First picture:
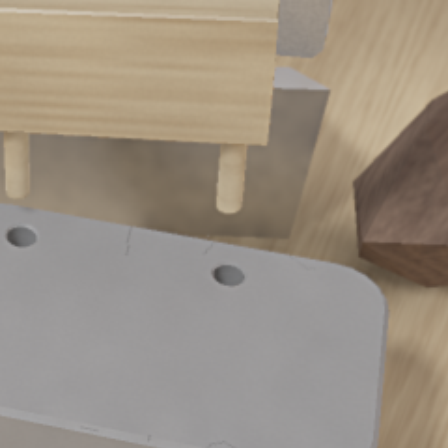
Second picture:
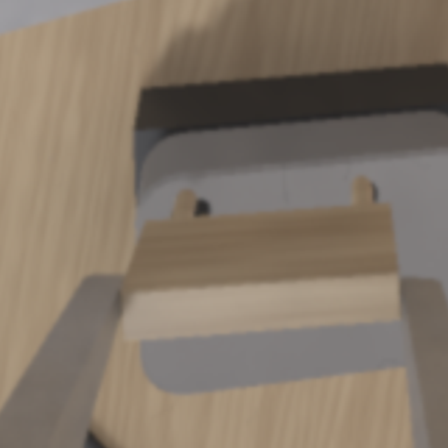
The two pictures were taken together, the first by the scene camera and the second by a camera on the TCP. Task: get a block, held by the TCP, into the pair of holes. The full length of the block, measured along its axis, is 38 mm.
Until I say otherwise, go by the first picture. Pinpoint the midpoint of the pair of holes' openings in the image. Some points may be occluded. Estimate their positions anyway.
(124, 254)

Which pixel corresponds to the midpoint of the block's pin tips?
(121, 201)

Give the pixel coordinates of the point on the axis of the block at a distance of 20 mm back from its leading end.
(124, 100)

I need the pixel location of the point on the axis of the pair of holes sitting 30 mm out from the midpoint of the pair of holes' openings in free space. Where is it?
(149, 111)

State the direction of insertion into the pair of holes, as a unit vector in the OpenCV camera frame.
[0.00, 0.64, 0.77]

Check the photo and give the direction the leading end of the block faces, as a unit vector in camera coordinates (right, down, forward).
[0.10, 0.70, 0.71]

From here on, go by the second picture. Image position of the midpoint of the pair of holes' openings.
(284, 203)

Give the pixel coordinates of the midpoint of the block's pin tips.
(274, 190)

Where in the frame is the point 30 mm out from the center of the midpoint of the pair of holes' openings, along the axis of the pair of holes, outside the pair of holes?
(296, 295)

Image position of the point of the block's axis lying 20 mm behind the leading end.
(268, 245)

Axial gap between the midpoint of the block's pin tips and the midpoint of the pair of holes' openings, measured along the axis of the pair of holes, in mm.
5.9 mm

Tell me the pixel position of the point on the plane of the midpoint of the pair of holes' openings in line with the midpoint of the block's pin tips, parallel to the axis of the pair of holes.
(272, 175)

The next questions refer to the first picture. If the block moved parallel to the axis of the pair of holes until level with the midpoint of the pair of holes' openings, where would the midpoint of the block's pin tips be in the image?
(117, 227)

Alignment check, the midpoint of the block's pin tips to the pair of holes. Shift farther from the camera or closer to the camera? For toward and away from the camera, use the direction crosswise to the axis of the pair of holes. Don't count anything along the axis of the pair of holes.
closer

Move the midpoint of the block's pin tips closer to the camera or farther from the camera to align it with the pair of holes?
closer

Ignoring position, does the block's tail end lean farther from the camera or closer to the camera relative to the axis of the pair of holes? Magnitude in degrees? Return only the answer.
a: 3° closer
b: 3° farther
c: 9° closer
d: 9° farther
b

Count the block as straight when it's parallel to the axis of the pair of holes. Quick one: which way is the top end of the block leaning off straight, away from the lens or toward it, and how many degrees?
Away from the lens, 3°

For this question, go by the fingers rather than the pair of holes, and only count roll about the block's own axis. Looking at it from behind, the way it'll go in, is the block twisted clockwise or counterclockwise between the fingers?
counterclockwise

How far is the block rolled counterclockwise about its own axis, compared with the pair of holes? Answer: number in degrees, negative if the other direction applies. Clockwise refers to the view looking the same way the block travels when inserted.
+2

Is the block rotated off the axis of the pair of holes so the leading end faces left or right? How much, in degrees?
7° right

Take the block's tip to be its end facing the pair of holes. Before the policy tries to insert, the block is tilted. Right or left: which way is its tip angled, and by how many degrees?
Right, 7 degrees

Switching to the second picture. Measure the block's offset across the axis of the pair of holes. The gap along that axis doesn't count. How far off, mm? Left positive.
1.6 mm

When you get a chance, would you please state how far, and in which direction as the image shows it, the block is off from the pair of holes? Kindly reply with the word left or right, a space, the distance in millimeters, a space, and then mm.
left 1.6 mm
